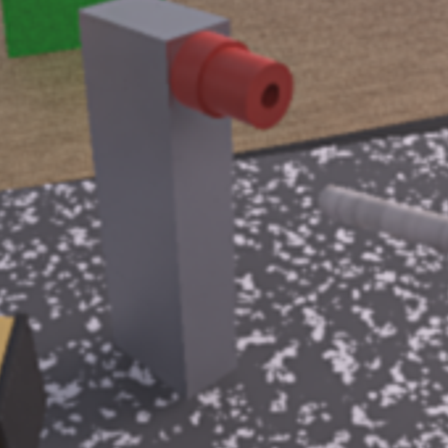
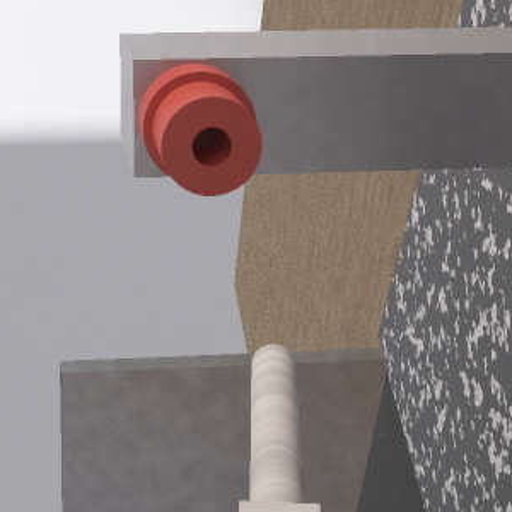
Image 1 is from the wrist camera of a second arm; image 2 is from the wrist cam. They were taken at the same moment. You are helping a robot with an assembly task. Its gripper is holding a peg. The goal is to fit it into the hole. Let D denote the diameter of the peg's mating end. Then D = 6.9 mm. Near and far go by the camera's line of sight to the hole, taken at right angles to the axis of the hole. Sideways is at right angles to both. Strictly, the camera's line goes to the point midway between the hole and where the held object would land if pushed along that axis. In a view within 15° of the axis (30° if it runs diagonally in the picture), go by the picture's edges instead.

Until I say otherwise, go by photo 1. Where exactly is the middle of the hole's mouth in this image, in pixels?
(270, 96)
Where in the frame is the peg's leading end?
(327, 200)
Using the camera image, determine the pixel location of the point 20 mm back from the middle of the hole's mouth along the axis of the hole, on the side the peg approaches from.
(327, 117)
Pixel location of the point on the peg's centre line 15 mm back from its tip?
(380, 215)
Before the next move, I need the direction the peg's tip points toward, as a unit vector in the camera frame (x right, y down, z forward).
[-0.65, -0.13, 0.75]
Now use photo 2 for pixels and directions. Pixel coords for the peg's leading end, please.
(273, 363)
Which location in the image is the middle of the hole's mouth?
(211, 146)
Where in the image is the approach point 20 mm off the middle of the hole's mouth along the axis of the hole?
(227, 171)
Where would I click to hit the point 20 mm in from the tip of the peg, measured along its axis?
(274, 422)
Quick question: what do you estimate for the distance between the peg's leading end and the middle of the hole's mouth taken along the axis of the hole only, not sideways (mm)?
41.8
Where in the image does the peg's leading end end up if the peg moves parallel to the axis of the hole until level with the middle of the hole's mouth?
(232, 279)
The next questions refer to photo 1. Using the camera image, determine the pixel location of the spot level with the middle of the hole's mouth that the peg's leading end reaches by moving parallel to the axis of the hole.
(199, 142)
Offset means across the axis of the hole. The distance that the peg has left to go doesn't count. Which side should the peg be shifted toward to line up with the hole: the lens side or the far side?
the far side
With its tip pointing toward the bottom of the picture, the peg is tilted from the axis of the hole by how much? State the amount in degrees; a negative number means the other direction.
7
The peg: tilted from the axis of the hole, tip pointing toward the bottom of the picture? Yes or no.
Yes
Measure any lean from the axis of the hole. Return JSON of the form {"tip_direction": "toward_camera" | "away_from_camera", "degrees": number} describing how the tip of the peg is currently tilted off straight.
{"tip_direction": "away_from_camera", "degrees": 8}
